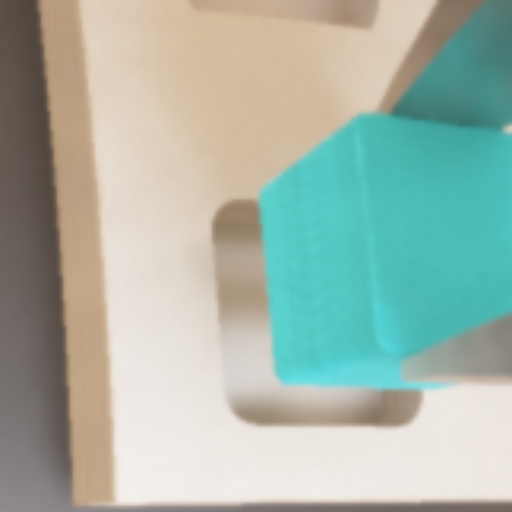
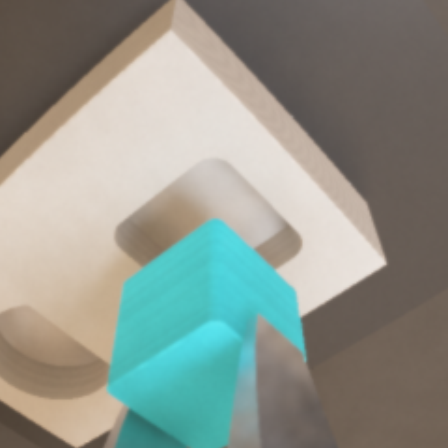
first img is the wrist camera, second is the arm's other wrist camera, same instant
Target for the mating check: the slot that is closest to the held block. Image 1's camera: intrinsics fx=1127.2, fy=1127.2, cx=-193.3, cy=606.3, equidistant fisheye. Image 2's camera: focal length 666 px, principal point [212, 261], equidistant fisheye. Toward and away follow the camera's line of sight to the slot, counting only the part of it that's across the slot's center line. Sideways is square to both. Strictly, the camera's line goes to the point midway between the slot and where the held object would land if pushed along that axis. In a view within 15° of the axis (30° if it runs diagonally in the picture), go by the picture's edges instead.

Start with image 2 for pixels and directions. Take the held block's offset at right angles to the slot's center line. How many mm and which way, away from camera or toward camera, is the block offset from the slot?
2 mm away from the camera.
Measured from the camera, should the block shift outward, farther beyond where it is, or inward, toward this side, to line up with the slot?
Inward
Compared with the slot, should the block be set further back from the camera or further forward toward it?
Further forward
